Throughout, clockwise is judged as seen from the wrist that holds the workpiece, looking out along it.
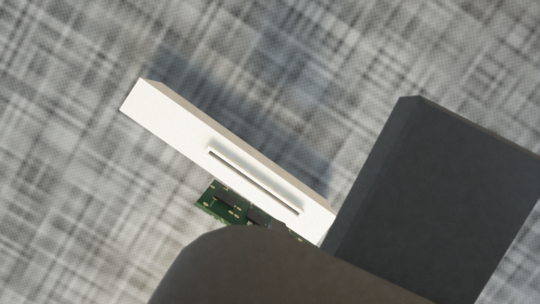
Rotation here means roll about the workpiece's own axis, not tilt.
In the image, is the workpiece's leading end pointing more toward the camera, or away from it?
Away

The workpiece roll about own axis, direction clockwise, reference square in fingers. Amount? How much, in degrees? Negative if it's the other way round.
8.4
